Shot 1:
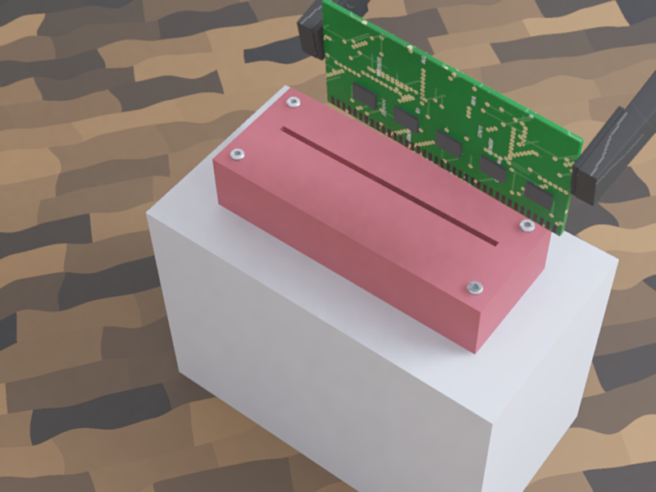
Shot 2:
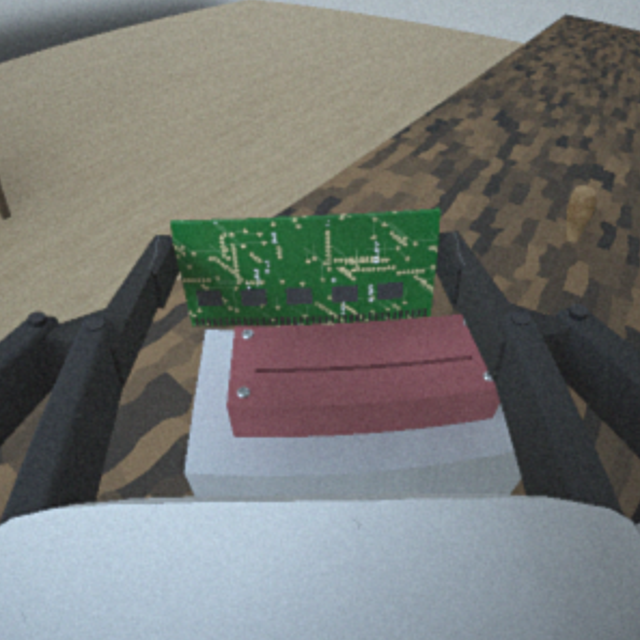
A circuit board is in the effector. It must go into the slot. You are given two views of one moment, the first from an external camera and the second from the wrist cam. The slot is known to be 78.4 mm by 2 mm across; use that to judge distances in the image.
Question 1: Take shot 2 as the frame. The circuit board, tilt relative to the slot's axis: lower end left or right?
Right
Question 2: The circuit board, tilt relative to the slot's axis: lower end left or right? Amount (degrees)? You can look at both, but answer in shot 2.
Right, 3°
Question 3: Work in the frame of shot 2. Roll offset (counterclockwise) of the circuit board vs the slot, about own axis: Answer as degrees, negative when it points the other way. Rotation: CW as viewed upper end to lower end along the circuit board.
-1
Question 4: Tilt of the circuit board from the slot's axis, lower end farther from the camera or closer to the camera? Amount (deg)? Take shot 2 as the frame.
Closer, 4°
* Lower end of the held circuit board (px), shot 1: (440, 165)
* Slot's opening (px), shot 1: (384, 183)
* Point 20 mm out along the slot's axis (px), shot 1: (385, 136)
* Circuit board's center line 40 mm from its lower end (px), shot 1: (446, 67)
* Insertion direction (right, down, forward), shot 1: [0.02, 0.62, 0.78]
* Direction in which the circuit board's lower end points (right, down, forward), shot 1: [0.04, 0.55, 0.83]
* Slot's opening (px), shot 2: (367, 367)
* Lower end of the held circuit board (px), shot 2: (310, 323)
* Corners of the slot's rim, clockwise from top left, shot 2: (259, 368), (468, 355), (469, 359), (259, 372)
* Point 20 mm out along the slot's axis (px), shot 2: (371, 329)
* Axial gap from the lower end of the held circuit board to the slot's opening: 22 mm
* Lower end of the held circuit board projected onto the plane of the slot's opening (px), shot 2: (311, 365)
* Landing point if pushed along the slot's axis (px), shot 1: (436, 217)
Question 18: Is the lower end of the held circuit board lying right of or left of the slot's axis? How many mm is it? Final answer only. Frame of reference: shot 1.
Right, 16 mm
